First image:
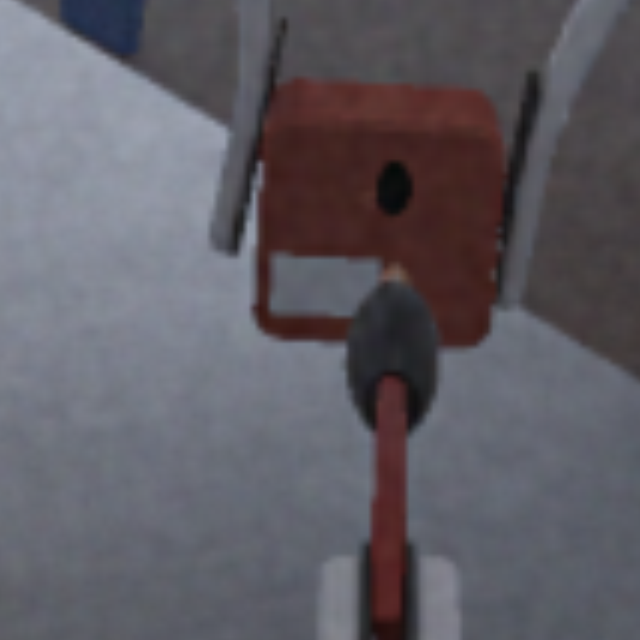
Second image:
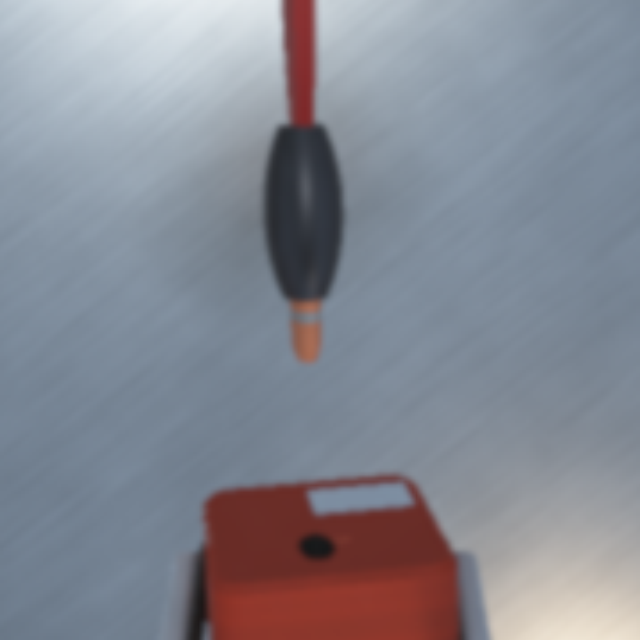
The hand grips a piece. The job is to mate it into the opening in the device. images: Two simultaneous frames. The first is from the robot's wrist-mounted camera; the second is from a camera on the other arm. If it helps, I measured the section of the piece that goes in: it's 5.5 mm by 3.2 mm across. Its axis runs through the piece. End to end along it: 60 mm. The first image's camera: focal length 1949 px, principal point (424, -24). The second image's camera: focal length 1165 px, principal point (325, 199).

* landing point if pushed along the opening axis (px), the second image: (313, 533)
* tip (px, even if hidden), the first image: (394, 284)
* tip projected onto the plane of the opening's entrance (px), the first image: (392, 216)
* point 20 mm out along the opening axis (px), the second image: (310, 367)
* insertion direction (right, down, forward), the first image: [-0.03, -0.20, 0.98]
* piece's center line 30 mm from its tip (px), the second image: (300, 76)
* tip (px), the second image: (306, 358)
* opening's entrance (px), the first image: (393, 189)
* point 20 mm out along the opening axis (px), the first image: (396, 253)
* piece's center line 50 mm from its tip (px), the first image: (388, 568)
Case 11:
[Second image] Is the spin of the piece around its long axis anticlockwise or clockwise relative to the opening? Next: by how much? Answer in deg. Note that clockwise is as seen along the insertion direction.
Unclear from this view: somewhere between 0 degrees and 29 degrees anticlockwise. A closer look or another angle would help.
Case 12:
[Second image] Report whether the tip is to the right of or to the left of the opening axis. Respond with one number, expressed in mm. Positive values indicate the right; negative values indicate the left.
0
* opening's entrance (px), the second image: (316, 546)
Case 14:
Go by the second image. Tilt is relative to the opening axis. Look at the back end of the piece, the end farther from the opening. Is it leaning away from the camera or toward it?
Away
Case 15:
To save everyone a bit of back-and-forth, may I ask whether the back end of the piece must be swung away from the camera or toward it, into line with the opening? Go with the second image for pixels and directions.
Toward
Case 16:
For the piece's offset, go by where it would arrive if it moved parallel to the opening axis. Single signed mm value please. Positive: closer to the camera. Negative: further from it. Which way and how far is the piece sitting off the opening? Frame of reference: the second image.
-3
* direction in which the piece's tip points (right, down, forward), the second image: [0.02, 0.99, 0.11]
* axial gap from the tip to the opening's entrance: 20 mm
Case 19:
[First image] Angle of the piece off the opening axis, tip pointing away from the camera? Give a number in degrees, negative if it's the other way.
-3
